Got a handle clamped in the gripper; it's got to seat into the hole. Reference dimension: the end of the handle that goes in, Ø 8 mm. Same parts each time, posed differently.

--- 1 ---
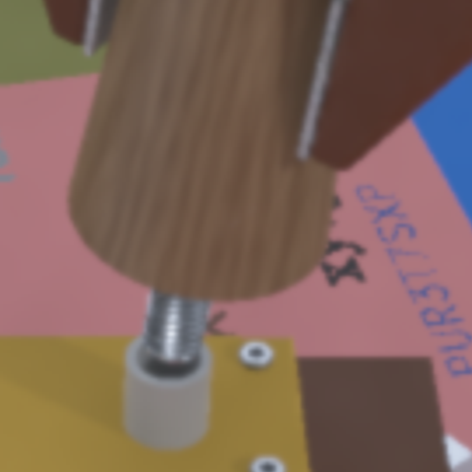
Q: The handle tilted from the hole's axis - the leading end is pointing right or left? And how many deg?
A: left, 6.9°

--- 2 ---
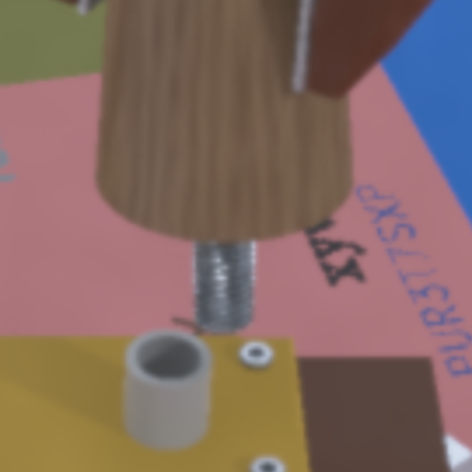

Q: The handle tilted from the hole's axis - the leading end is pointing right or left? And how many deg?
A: right, 2.5°

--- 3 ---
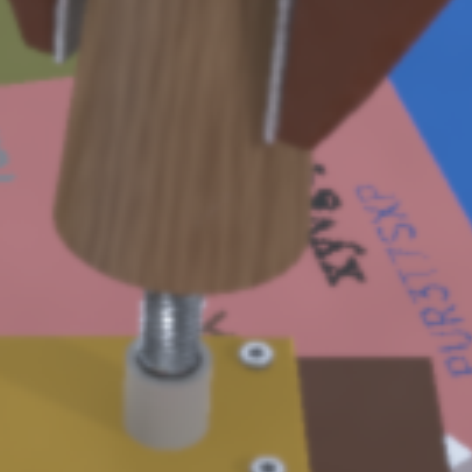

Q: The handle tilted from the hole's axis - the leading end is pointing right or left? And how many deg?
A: left, 2.6°

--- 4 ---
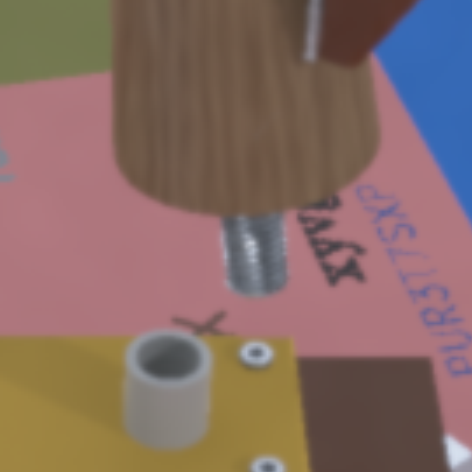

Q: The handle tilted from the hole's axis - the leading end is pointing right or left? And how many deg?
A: right, 6.5°

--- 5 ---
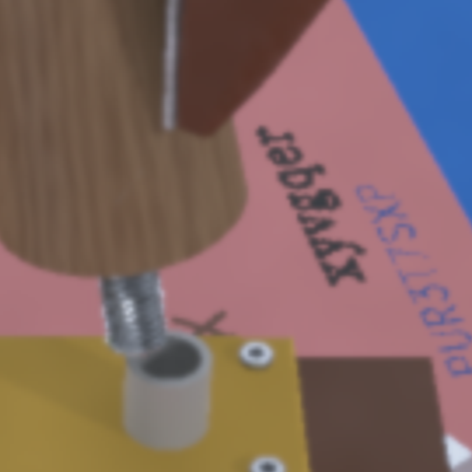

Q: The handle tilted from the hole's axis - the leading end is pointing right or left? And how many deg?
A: right, 7.8°

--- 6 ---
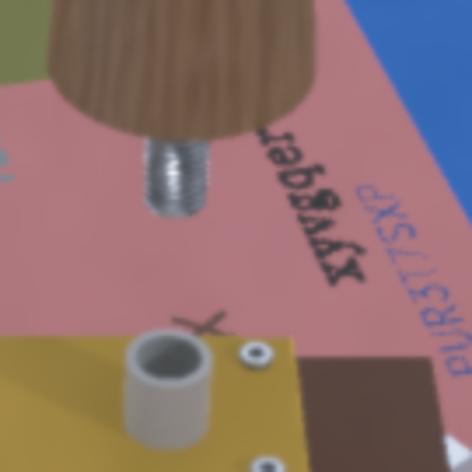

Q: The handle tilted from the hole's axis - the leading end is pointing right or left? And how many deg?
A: 0.0°
